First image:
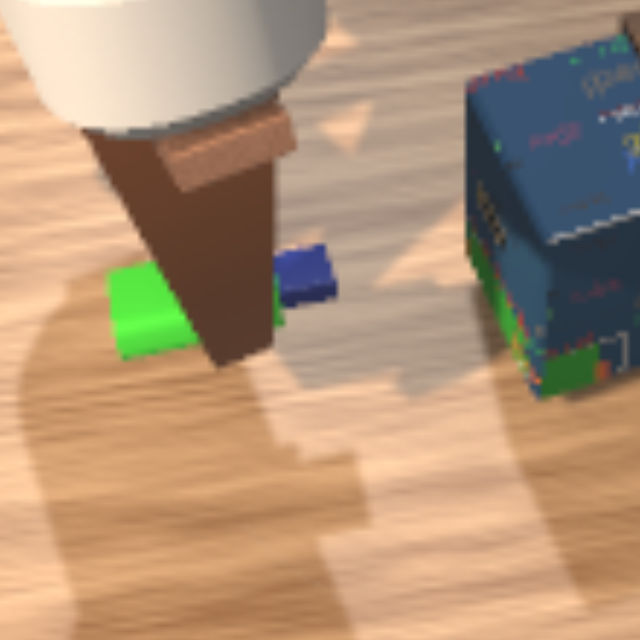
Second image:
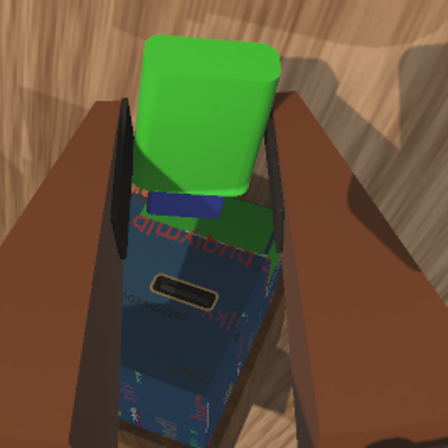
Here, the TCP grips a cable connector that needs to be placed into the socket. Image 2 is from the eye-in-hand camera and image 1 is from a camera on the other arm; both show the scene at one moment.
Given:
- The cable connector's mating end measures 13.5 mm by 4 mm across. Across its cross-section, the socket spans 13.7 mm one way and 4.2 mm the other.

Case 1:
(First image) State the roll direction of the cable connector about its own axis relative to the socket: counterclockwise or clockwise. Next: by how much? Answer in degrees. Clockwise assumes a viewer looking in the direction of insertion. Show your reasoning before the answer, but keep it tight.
Across its tip, its midline runs from (330, 260) to (333, 279)
Matched to the socket, that would run from (331, 263) to (332, 276)
So it's rolled about 23° counterclockwise
=> Counterclockwise, 23°
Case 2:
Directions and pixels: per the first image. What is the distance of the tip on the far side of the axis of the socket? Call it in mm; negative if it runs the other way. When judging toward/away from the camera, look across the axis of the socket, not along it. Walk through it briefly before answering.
The first image: tip at (331, 270), socket at (492, 219)
The second image: tip at (183, 208), socket at (184, 292)
Let g be the gap along the axis, d the offset away from the first image's camera, and s the offset downward in the first image
s ≈ 0.0 mm
In the first image it looks 30.0 mm out along the axis: 0.97 g + 0.22 d = 30.0
In the second image it looks 0.0 mm across the axis (right is positive): 0.84 d - 0.55 s = 0.0
Solving: g = 30.9 mm, d = 0.0 mm
=> 0.0
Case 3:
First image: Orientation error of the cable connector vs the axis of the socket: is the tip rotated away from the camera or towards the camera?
Towards
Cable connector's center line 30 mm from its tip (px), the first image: (167, 304)
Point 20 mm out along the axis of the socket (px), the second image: (183, 241)
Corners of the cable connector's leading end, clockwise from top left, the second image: (147, 197), (219, 202), (219, 219), (146, 215)
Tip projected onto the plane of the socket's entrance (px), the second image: (183, 292)
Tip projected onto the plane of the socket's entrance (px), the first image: (492, 219)
